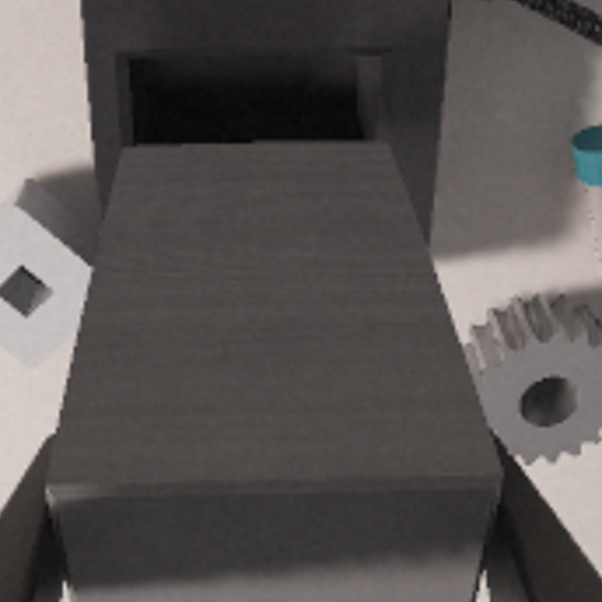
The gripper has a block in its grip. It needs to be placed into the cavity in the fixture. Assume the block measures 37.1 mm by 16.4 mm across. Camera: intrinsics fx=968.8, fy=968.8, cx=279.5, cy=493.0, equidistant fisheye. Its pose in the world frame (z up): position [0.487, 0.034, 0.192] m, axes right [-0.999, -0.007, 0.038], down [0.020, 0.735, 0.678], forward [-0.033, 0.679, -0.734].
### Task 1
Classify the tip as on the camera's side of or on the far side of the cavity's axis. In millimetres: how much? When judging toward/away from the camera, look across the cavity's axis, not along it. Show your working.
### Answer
Tip at (256, 192), cavity at (255, 117)
Gap along the axis ≈ 29.6 mm
Pushed straight in, it lands at (253, 121)
Its miss has a component of 3.5 px away from the camera
Scale that way ≈ 5.39 px/mm
Offset = 3.5 / 5.39 = 0.6 mm
Answer: 0.6 mm to the far side
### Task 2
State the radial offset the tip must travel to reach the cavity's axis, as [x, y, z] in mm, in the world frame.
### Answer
[-0.3, -0.7, 0.0]
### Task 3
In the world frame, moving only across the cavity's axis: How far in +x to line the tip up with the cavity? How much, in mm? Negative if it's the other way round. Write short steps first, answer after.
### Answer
Move right ≈ 0.3 mm, along [-1.00, -0.03, 0.00]
Move away from the camera ≈ -0.7 mm, along [-0.03, 1.00, 0.00]
x: 0.3 × -1.0 + -0.7 × -0.03 = -0.3 mm
Answer: -0.3
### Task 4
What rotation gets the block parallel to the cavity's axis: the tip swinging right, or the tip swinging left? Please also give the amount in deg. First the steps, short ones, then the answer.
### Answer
Tip at (256, 192)
50 mm back along its center line: (267, 402)
If it were straight, that would be at (265, 402)
The difference has a component of 2.6 px right
At about 9.89 px/mm, that's 2.6 / 9.89 = 0.3 mm
Its tail end leans asin(0.3 / 50) = 0° that way
Answer: 0 degrees
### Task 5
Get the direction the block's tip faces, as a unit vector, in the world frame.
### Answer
[0.01, 0.00, -1.00]
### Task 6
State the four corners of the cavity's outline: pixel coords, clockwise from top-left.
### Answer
(127, 62), (382, 59), (375, 174), (135, 177)
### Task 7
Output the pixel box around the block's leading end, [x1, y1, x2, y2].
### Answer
[129, 145, 382, 241]
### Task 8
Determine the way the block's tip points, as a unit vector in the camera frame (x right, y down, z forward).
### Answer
[-0.04, -0.68, 0.73]
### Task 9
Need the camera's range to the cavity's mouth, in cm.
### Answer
16.8 cm
